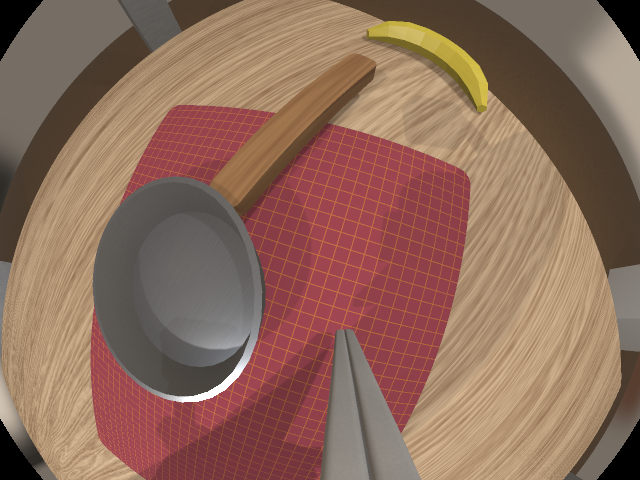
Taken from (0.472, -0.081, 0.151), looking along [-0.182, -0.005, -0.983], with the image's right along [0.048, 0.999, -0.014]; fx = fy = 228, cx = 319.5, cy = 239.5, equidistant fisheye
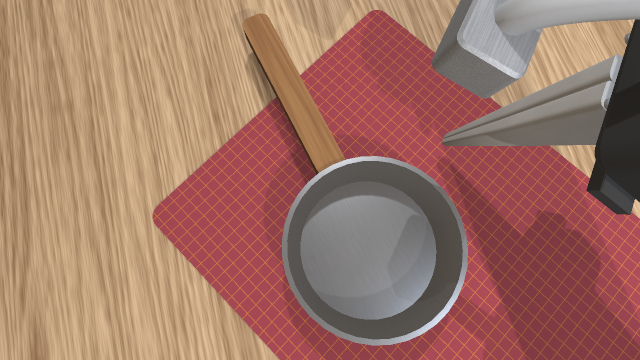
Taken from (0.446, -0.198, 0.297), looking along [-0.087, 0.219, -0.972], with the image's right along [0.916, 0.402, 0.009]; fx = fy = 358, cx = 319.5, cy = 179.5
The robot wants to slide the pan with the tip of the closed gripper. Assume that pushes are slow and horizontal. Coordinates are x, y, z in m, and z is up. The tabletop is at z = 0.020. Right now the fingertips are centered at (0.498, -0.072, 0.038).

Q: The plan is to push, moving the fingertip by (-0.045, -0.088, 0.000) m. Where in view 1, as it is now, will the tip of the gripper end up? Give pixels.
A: (183, 249)

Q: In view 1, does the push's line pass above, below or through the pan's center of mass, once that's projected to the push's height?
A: Above it

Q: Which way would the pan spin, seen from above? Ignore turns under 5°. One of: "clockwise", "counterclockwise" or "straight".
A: counterclockwise

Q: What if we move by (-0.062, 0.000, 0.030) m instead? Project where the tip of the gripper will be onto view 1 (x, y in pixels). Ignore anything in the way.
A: (341, 188)

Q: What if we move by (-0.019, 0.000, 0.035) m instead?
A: (351, 300)

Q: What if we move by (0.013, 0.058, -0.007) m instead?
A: (442, 338)
